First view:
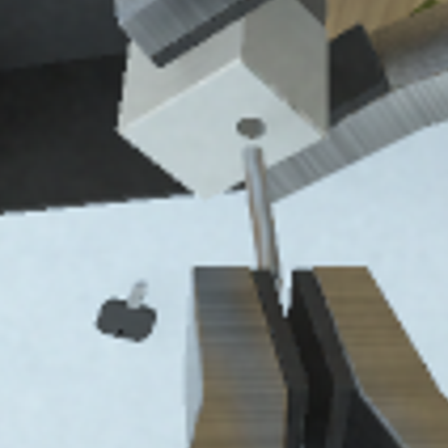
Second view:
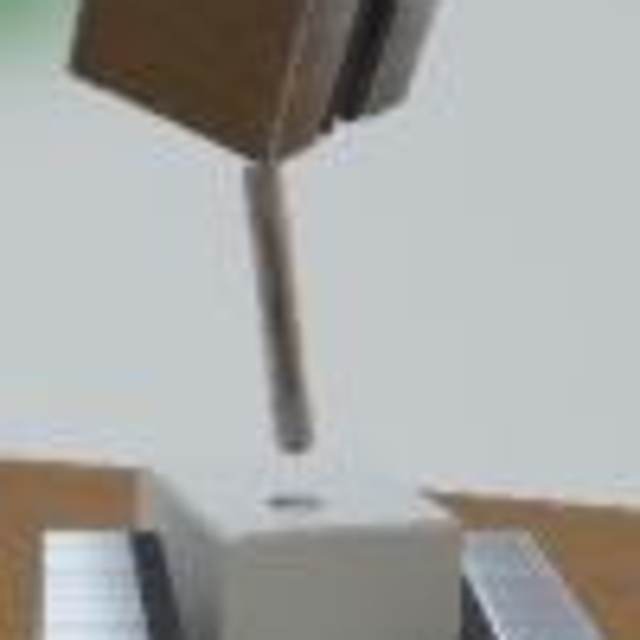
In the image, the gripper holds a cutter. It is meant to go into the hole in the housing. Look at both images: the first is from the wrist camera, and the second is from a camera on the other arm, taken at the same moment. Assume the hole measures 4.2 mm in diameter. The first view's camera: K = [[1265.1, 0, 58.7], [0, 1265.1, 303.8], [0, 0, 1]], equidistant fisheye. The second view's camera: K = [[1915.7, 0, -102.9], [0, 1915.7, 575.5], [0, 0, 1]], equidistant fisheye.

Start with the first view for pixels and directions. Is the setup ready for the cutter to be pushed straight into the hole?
No. Swing the cutter's back end 9° left and 4° closer to the camera, pivoting on its leading end. Then slide it straight in.
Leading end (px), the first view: x=251, y=150
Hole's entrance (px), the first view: x=251, y=128
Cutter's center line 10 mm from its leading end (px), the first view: x=260, y=209
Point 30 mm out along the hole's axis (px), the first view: x=241, y=302
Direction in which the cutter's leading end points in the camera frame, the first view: [-0.02, -0.83, 0.55]
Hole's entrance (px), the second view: x=296, y=502
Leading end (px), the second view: x=294, y=448
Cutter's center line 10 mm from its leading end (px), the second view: x=280, y=319
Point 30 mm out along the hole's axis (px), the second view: x=298, y=97
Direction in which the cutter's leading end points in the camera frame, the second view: [0.17, 0.91, 0.38]
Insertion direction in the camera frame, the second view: [0.04, 0.95, 0.30]
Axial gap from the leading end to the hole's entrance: 4.2 mm
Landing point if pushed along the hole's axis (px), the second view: x=293, y=503
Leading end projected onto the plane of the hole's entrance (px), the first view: x=253, y=128
